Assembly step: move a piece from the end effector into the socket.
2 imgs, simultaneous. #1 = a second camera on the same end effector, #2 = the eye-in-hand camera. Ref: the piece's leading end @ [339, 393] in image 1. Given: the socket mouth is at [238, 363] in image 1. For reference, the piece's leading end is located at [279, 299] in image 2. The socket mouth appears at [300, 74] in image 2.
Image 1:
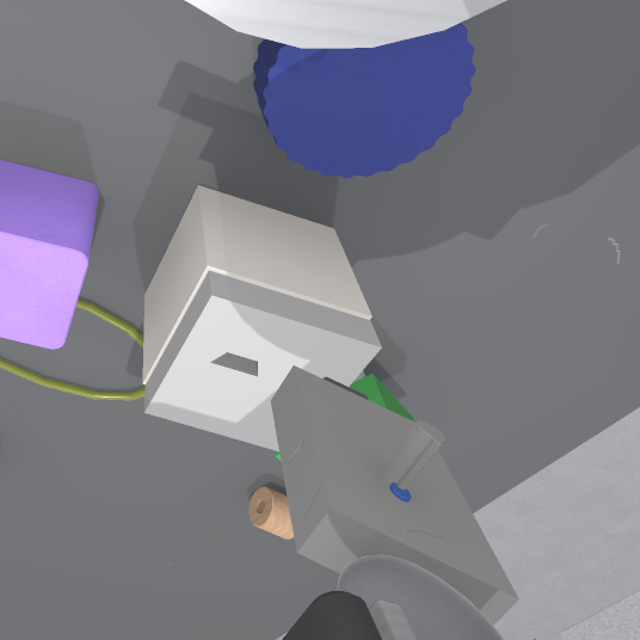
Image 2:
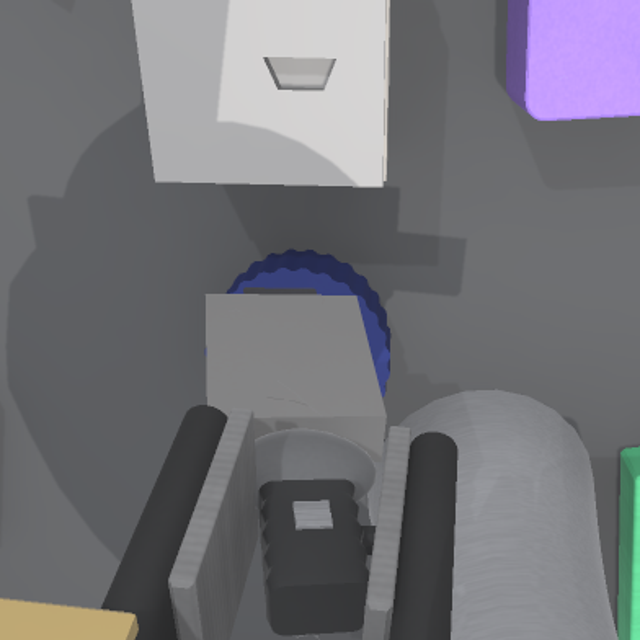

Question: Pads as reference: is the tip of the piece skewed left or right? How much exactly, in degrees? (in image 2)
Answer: Left, 14 degrees

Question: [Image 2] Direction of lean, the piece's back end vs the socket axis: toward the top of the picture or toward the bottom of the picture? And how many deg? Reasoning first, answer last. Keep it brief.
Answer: Tip at [279, 299]
50 mm back along its center line: [308, 521]
If it were straight, that would be at [225, 437]
The difference has a component of 92.6 px toward the bottom of the picture
At about 8.09 px/mm, that's 92.6 / 8.09 = 11.4 mm
Its back end leans asin(11.4 / 50) = 13° that way, so its tip points toward the top of the picture
Answer: Down, 13 degrees

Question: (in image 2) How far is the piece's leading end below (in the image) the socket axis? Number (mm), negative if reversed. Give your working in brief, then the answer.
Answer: Tip at [279, 299], socket at [300, 74]
Gap along the axis ≈ 30.2 mm
Pushed straight in, it lands at [298, 251]
Its miss has a component of 177.0 px toward the bottom of the picture
Scale that way ≈ 6.35 px/mm
Offset = 177.0 / 6.35 = 27.9 mm
Answer: +27.9

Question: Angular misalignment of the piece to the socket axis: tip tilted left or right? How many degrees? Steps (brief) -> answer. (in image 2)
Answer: Tip at [279, 299]
50 mm back along its center line: [308, 521]
If it were straight, that would be at [225, 437]
The difference has a component of 72.4 px right
At about 9.03 px/mm, that's 72.4 / 9.03 = 8.0 mm
Its back end leans asin(8.0 / 50) = 9° that way, so its tip points left
Answer: Left, 9 degrees
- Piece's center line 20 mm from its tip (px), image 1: [370, 479]
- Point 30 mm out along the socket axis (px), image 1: [256, 480]
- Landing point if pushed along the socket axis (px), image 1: [302, 278]

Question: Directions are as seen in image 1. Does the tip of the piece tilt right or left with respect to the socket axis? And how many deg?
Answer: 0 degrees
